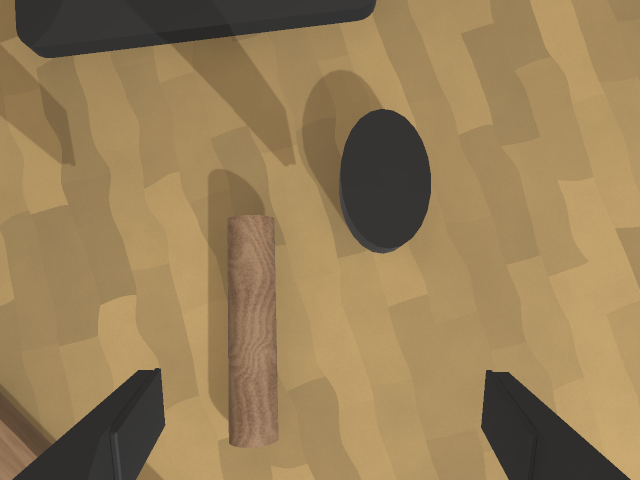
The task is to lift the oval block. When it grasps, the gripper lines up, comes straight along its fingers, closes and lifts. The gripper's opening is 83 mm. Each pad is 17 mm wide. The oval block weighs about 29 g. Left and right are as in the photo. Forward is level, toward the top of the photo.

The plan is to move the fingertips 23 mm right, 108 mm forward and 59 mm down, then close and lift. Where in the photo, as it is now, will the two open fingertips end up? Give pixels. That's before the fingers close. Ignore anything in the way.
(277, 96) and (479, 96)

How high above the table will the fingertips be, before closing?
17 mm

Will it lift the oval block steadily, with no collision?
No.

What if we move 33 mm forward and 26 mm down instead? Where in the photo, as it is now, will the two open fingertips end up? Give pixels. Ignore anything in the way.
(194, 275) and (451, 276)

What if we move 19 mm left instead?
(91, 396) and (410, 398)

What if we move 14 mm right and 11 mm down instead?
(226, 388) and (519, 390)

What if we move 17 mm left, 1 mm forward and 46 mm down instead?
(157, 366) and (390, 368)

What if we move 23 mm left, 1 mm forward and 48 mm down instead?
(144, 367) and (374, 368)

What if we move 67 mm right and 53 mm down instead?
(391, 367) and (616, 369)
